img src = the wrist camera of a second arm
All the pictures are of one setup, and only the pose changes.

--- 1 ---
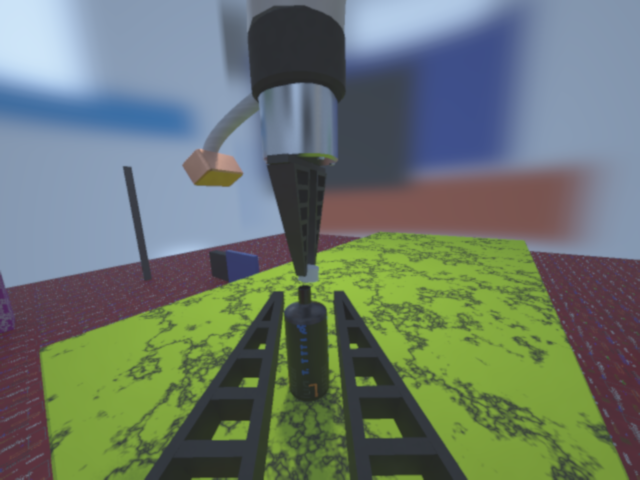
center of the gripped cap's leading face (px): (308, 279)
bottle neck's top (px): (304, 287)
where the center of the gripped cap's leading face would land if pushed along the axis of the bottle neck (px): (308, 289)
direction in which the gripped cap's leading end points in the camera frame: [-0.03, 0.99, 0.13]
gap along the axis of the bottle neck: 9.8 mm

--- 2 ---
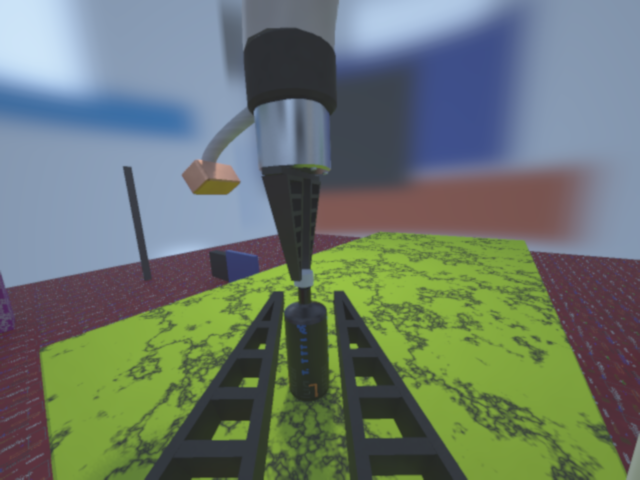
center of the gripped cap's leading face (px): (303, 284)
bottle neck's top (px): (304, 287)
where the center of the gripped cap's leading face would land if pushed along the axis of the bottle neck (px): (304, 287)
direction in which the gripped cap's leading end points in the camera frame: [0.03, 0.99, 0.15]
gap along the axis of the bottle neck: 3.1 mm

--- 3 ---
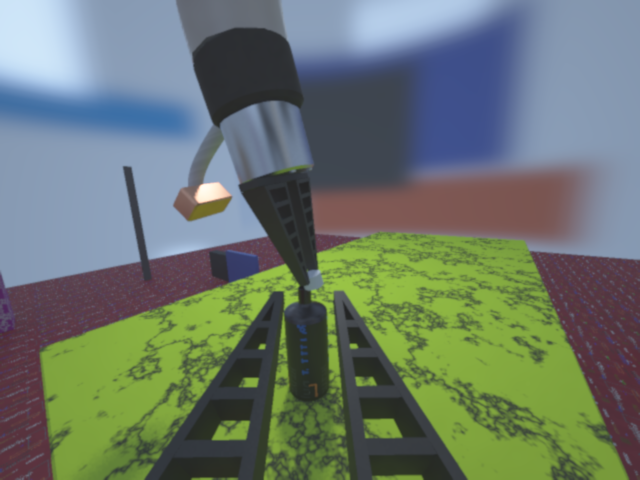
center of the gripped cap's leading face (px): (314, 285)
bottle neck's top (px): (304, 287)
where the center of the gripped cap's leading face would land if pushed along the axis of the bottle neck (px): (314, 287)
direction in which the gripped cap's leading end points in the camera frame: [0.27, 0.94, 0.23]
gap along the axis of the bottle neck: 2.3 mm

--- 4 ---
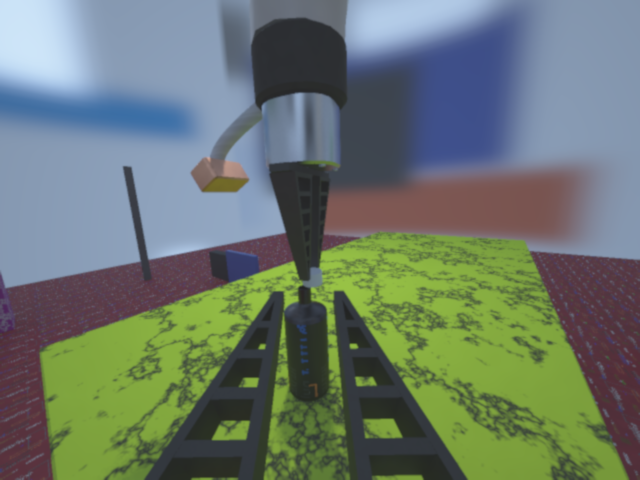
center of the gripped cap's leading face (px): (312, 283)
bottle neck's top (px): (304, 287)
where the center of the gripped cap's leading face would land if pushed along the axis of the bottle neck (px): (313, 288)
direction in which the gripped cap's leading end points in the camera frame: [0.09, 0.97, 0.25]
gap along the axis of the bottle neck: 5.0 mm

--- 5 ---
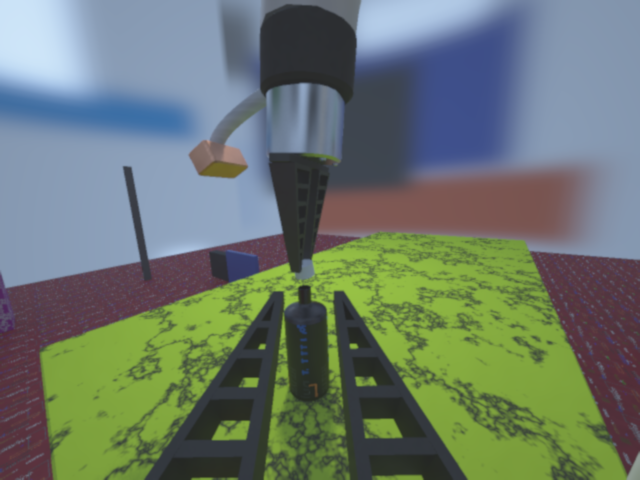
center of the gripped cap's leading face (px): (305, 275)
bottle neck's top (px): (304, 287)
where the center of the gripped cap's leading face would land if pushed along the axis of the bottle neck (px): (305, 287)
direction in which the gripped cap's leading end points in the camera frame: [0.18, 0.94, 0.29]
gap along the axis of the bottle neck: 12.2 mm

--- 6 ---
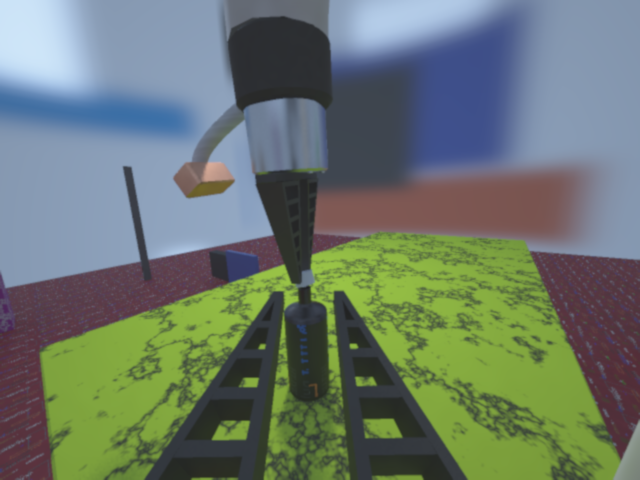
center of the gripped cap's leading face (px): (305, 284)
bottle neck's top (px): (304, 287)
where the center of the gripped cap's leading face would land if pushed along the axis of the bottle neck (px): (305, 287)
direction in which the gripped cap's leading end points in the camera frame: [0.26, 0.97, -0.01]
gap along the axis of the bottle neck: 3.0 mm

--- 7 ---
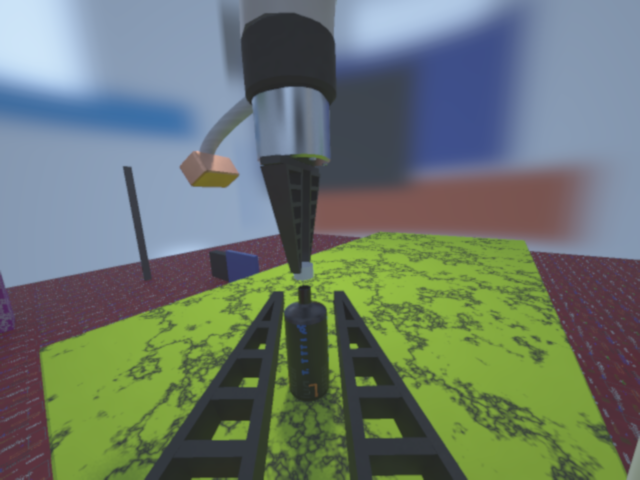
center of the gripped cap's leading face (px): (303, 276)
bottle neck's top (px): (304, 287)
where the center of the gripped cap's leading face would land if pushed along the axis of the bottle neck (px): (304, 287)
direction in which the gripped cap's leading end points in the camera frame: [0.04, 0.98, 0.19]
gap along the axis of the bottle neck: 10.5 mm

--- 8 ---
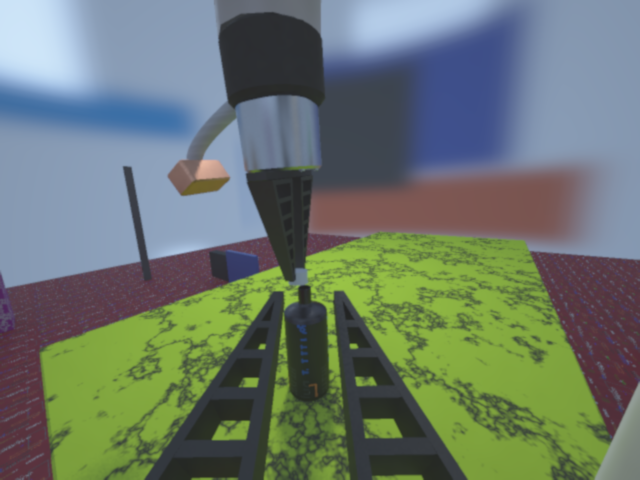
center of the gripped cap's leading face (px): (298, 282)
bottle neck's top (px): (304, 287)
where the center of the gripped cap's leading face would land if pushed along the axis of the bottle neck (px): (298, 287)
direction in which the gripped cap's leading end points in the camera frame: [0.02, 0.99, 0.10]
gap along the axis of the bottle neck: 4.3 mm
